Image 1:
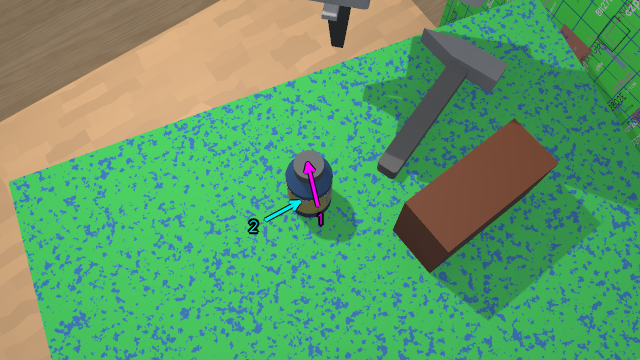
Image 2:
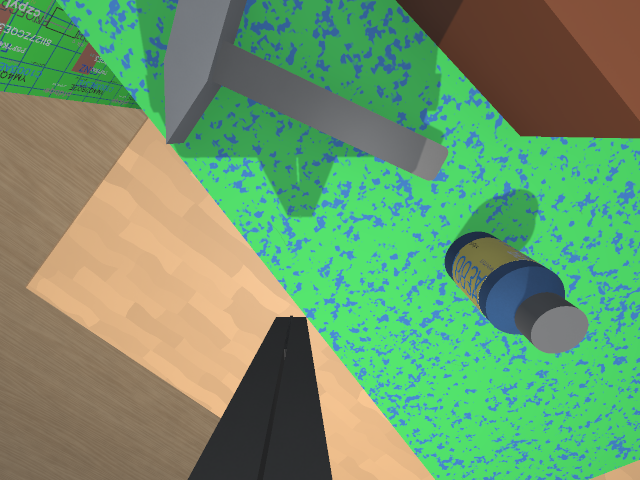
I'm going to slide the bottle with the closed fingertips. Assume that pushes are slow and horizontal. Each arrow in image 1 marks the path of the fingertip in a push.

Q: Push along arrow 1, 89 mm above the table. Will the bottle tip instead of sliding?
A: Yes.
